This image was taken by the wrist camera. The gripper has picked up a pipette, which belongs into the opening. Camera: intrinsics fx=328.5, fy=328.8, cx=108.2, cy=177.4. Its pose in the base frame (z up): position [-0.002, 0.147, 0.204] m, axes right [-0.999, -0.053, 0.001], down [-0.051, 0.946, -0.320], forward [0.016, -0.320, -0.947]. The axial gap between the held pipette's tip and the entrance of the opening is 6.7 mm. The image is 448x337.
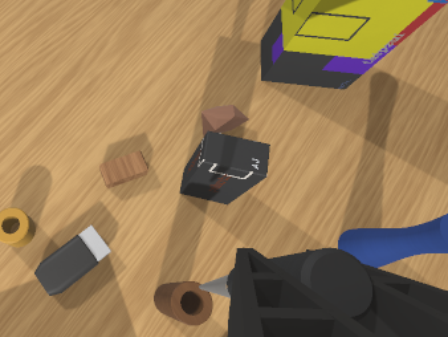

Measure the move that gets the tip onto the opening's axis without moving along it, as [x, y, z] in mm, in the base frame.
[2.3, 6.5, 0.0]

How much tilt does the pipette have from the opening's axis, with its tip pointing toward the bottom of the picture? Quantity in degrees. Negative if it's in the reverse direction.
0

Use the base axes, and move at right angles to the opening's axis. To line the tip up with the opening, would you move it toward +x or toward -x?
+x

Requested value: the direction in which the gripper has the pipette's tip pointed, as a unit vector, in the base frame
[0.00, 0.00, -1.00]

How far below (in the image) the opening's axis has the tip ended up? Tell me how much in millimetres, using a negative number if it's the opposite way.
-6.3

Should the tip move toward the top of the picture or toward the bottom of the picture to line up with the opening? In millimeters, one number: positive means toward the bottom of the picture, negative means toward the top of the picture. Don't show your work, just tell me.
6.3

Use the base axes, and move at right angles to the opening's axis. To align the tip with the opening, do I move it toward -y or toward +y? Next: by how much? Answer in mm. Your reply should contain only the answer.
+y, 6.5 mm

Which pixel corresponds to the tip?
[201, 287]

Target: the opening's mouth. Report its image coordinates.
[192, 303]

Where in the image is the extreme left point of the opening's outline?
[180, 303]

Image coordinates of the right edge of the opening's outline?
[203, 303]

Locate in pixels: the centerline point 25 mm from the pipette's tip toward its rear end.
[220, 286]

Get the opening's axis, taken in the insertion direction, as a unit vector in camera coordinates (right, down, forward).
[0.00, 0.32, 0.95]

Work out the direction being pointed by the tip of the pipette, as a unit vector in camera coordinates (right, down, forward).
[0.00, 0.32, 0.95]

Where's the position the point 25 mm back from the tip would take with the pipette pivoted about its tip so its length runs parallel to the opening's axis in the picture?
[220, 286]

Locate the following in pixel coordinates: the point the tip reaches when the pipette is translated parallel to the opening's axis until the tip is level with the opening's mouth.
[196, 287]
